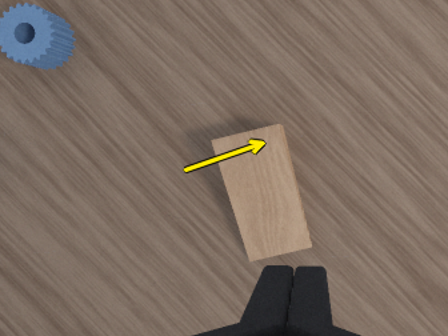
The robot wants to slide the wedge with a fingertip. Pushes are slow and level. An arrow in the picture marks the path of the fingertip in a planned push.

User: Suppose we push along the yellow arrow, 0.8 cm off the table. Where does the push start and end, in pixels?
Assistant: From (185, 169) to (262, 143)

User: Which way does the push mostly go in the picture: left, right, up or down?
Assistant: right

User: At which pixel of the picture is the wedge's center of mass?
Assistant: (260, 178)

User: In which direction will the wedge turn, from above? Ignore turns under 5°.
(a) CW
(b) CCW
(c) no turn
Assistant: a
